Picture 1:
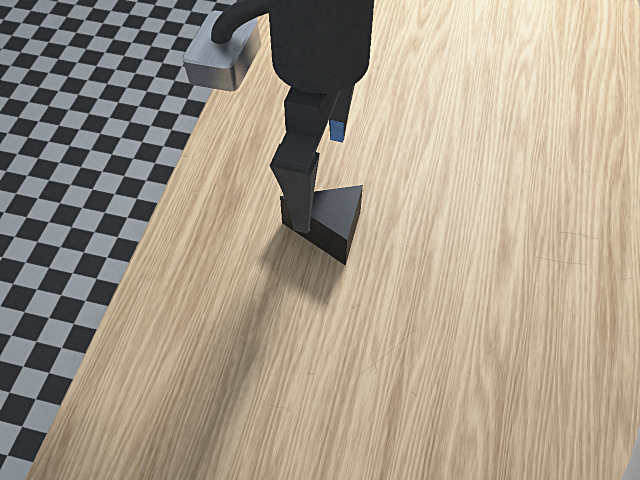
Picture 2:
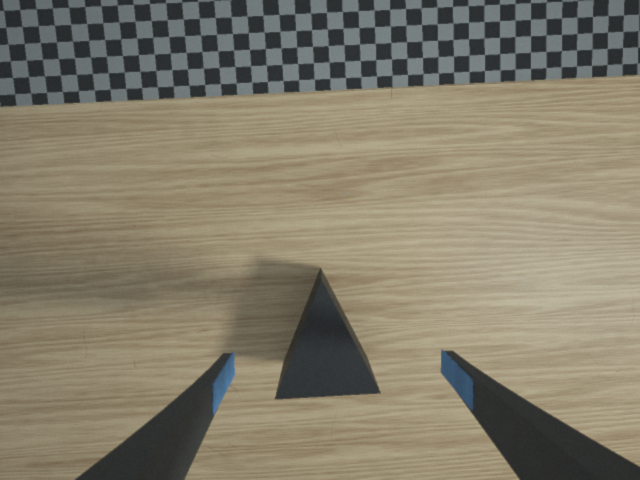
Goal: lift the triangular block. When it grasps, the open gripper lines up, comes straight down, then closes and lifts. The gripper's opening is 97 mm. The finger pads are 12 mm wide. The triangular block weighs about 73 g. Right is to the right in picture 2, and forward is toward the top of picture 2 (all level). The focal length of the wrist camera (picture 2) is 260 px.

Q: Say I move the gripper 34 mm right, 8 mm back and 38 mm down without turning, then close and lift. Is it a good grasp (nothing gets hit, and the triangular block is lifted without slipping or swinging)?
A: No.
